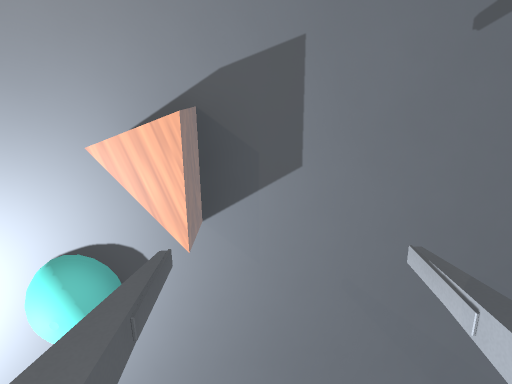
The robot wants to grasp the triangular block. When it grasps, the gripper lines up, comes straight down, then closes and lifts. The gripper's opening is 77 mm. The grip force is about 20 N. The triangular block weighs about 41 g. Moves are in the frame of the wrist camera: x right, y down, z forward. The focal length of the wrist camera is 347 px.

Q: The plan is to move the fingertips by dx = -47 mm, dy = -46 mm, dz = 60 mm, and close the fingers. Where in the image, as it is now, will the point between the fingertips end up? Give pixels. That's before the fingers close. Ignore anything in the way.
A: (184, 141)

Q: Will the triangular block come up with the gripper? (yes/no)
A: no

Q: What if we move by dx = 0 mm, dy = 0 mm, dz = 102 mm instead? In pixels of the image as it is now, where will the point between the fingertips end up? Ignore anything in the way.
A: (273, 225)

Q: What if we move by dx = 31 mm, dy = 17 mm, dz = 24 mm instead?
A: (363, 287)
